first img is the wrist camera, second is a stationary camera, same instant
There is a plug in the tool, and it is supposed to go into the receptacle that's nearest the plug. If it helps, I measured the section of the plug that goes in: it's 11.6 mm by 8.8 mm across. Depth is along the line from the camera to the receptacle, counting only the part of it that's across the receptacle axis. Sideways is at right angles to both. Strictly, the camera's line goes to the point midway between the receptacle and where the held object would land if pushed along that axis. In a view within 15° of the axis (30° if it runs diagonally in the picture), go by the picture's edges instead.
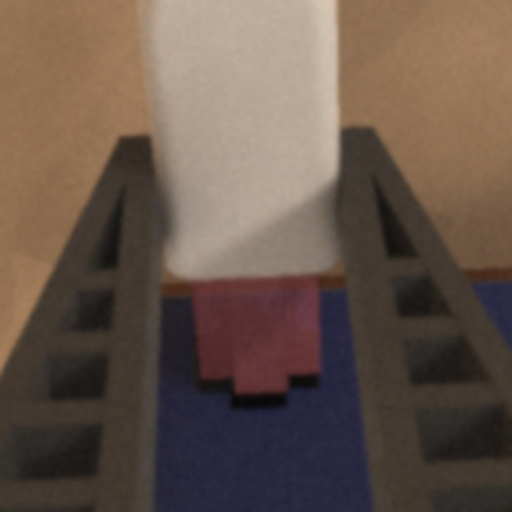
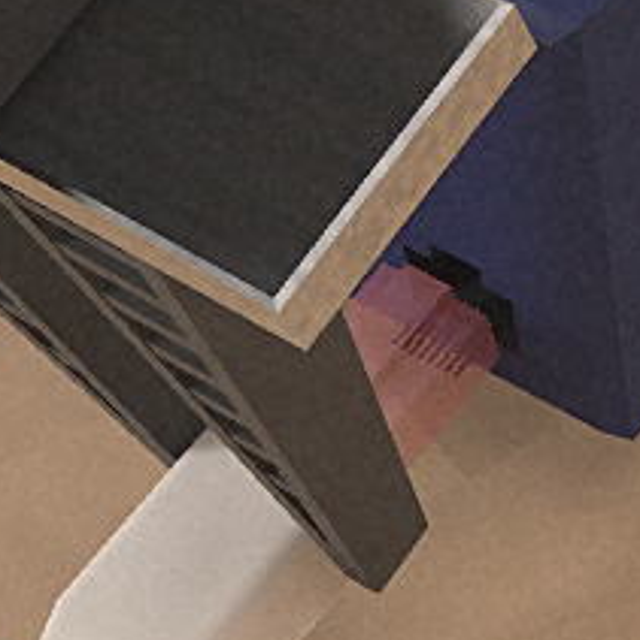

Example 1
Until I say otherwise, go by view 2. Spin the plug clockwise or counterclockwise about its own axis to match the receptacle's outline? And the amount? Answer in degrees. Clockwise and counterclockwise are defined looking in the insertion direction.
0°
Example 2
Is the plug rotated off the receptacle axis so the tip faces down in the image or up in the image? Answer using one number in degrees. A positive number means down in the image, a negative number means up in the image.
-5
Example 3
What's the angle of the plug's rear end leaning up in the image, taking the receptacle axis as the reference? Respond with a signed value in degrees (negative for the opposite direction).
-5
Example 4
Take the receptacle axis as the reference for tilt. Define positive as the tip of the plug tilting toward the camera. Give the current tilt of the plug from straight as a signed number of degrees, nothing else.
7
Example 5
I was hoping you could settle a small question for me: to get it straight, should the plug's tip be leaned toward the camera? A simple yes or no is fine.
No
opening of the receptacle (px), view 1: (256, 361)
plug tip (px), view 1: (260, 354)
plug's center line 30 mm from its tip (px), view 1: (243, 101)
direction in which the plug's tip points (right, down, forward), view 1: [0.02, 0.72, 0.69]
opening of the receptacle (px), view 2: (461, 300)
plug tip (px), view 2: (443, 307)
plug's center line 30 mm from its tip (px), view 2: (226, 566)
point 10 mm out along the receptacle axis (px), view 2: (388, 372)
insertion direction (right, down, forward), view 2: [0.54, -0.57, 0.62]
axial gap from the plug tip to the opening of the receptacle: 1.8 mm
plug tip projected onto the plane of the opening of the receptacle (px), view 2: (457, 294)
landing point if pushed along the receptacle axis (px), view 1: (260, 365)
